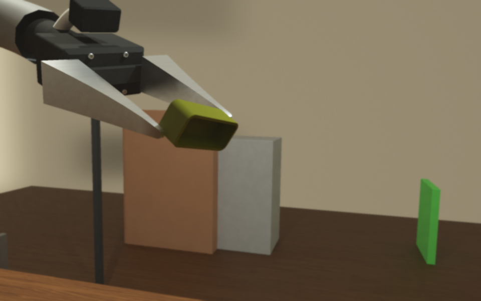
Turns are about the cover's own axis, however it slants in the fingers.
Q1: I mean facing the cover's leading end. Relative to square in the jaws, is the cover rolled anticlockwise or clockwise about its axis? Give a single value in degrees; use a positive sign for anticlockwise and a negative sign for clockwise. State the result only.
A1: -19
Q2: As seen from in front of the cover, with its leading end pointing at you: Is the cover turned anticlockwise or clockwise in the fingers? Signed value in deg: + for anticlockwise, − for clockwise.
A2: -19
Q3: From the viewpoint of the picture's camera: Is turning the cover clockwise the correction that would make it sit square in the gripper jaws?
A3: No
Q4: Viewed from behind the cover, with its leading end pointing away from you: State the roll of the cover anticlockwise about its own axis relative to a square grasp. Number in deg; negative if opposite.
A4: 19
